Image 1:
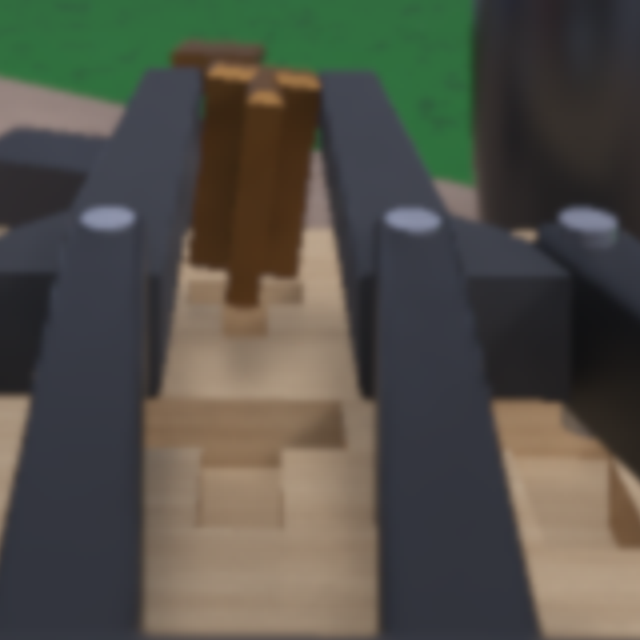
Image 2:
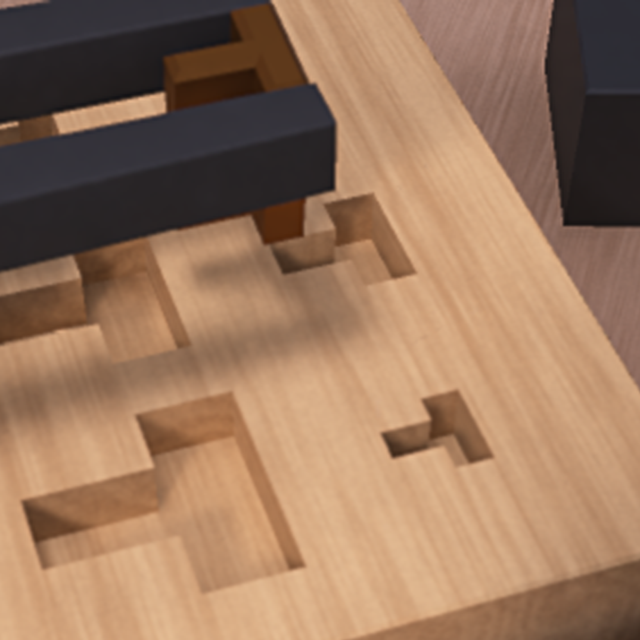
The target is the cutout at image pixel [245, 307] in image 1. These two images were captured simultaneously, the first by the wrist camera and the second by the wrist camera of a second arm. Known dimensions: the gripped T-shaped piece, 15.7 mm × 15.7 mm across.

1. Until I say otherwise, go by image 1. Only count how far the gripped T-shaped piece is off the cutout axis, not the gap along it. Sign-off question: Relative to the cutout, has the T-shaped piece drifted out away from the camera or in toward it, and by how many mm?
In toward the camera, 15 mm

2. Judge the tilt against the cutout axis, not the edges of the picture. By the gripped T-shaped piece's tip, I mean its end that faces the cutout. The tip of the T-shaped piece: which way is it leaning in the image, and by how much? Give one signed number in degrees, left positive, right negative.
7°
